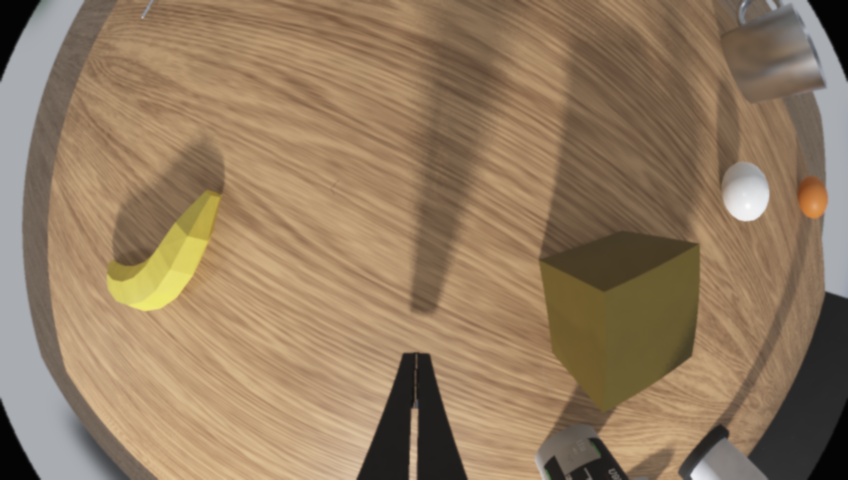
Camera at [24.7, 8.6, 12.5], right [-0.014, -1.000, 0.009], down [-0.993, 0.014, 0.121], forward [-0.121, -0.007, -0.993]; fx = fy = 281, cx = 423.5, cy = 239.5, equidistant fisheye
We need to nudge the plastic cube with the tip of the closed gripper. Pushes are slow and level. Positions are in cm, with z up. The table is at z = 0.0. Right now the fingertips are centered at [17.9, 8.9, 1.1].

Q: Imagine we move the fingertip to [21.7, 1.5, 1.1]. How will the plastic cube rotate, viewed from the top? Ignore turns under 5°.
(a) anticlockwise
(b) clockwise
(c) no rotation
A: b

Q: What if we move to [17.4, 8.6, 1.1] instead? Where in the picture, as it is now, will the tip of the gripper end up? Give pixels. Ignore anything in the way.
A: [423, 365]
